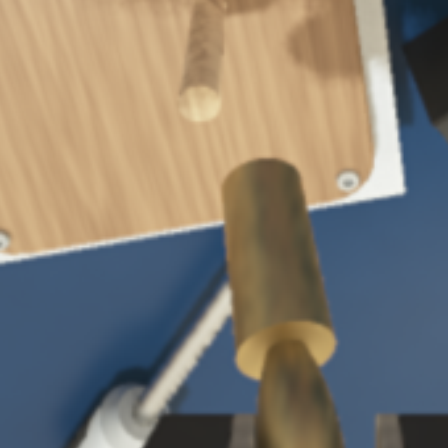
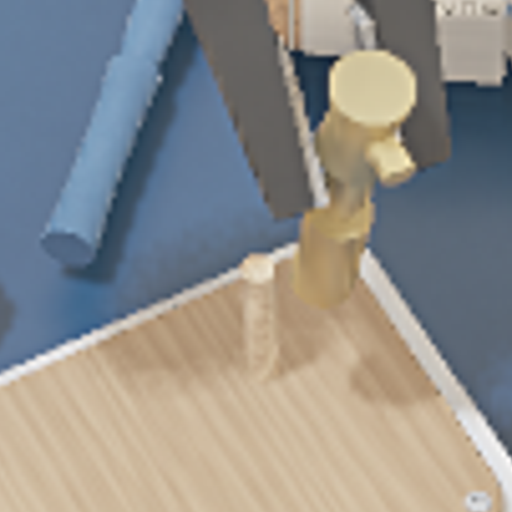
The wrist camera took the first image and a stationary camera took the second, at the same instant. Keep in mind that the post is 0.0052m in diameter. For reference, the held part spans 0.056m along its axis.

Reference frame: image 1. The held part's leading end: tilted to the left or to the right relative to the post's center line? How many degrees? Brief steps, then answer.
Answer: Leading end at (261,185)
20 mm back along its center line: (284,340)
If it were straight, that would be at (265,322)
The difference has a component of 21.0 px to the right
At about 10.04 px/mm, that's 21.0 / 10.04 = 2.1 mm
Its back end leans asin(2.1 / 20) = 6° that way, so its leading end points to the left
Answer: 6 degrees left
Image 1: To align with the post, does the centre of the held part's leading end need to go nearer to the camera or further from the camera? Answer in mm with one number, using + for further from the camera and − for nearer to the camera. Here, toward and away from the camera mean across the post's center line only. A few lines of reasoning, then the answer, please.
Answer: Image 1: leading end at (261,185), post at (199,104)
Image 2: leading end at (322,280), post at (257,268)
Let g be the gap along the axis, d the offset away from image 1's camera, and s the offset to the right in image 1
s ≈ 8.0 mm
In image 1 it looks 9.2 mm out along the axis: 0.56 g + 0.82 d - 0.06 s = 9.2
In image 2 it looks -2.2 mm out along the axis: 0.59 g - 0.79 d + 0.19 s = -2.2
Solving: g = 5.0 mm, d = 8.4 mm
Answer: -8.4
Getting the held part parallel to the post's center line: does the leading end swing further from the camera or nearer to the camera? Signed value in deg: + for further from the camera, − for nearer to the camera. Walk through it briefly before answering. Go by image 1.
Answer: If it were straight, the held part would be seen about 40° from end-on
It's seen about 49° from end-on
Its back end leans 49 - 40 = 9° further from the camera, so its leading end points nearer to the camera
Answer: +9
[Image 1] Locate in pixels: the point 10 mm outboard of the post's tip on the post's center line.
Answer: (194,155)
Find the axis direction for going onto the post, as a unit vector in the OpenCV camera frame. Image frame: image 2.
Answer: [0.01, 0.64, 0.77]
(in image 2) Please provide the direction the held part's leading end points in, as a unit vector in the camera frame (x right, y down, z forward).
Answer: [-0.13, 0.55, 0.83]
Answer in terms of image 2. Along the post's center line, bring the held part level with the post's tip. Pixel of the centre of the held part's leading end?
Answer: (322,299)
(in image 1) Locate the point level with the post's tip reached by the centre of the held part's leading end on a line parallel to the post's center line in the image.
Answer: (260,159)
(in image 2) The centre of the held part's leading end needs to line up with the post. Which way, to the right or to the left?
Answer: left
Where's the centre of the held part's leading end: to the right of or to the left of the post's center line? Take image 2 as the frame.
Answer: right
